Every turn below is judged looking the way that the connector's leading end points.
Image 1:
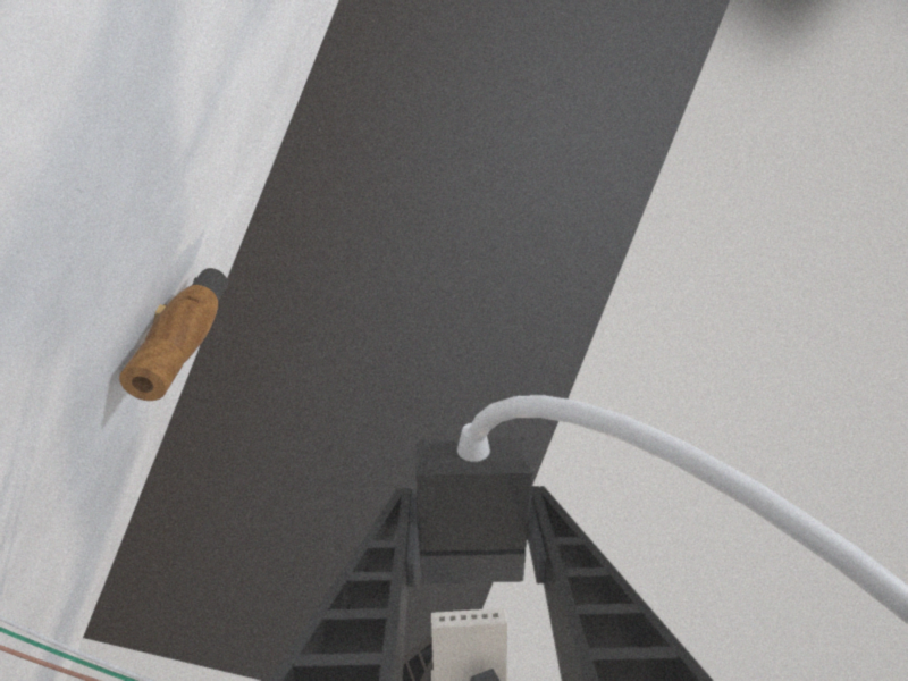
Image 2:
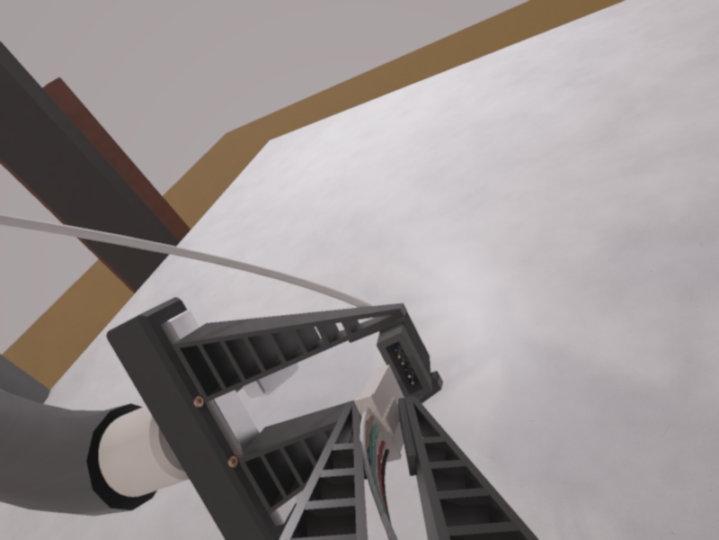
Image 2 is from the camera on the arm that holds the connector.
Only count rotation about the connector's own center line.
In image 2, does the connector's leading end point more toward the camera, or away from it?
Away

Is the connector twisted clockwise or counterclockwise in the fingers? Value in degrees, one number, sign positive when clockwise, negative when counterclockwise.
-22
